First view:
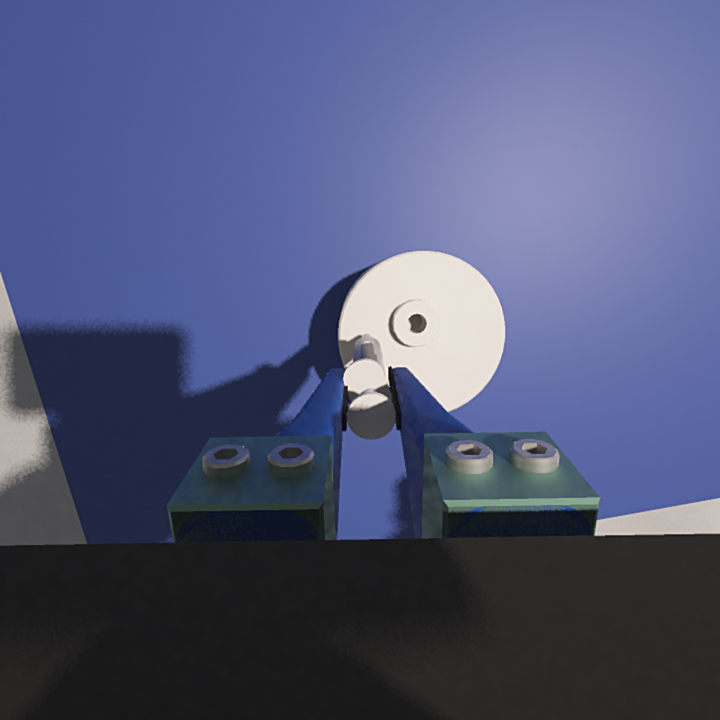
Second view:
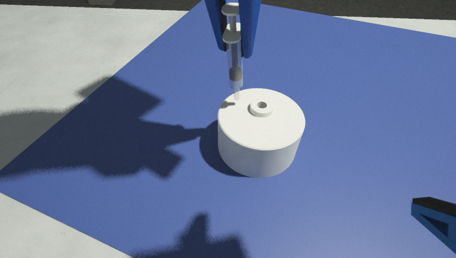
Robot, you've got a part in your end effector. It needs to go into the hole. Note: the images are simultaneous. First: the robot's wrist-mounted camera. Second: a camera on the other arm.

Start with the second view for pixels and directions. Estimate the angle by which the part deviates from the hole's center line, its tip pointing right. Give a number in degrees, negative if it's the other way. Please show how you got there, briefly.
Tip at (236, 98)
50 mm back along its center line: (234, 45)
If it were straight, that would be at (240, 41)
The difference has a component of 5.4 px left
At about 1.52 px/mm, that's 5.4 / 1.52 = 3.6 mm
Its back end leans asin(3.6 / 50) = 4° that way, so its tip points right
So: 4
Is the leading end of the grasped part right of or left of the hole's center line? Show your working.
Tip at (236, 98), hole at (261, 104)
Gap along the axis ≈ 1.2 mm
Pushed straight in, it lands at (236, 99)
Its miss has a component of 25.6 px left
Scale that way ≈ 1.25 px/mm
Offset = 25.6 / 1.25 = 20.5 mm
So: left
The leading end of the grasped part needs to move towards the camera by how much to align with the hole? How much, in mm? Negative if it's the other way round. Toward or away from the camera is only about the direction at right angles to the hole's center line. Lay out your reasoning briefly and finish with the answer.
Tip at (236, 98), hole at (261, 104)
Gap along the axis ≈ 1.2 mm
Pushed straight in, it lands at (236, 99)
Its miss has a component of 2.7 px away from the camera
Scale that way ≈ 0.83 px/mm
Offset = 2.7 / 0.83 = 3.3 mm
So: 3.3
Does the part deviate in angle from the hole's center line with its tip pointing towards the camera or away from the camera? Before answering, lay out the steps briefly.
Tip at (236, 98)
50 mm back along its center line: (234, 45)
If it were straight, that would be at (240, 41)
The difference has a component of 4.1 px towards the camera
At about 0.79 px/mm, that's 4.1 / 0.79 = 5.2 mm
Its back end leans asin(5.2 / 50) = 6° that way, so its tip points away from the camera
So: away
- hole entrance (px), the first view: (416, 323)
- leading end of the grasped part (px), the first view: (366, 338)
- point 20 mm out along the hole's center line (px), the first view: (424, 329)
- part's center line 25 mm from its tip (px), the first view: (367, 357)
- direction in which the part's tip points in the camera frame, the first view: [0.00, -0.30, 0.95]
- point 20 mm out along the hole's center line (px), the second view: (265, 84)
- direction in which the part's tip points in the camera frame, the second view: [0.07, 0.60, 0.80]
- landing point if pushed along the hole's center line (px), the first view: (366, 338)
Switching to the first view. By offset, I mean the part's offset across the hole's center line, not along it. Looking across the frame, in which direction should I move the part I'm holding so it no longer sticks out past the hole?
To the right.
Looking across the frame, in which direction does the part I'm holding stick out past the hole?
To the left.
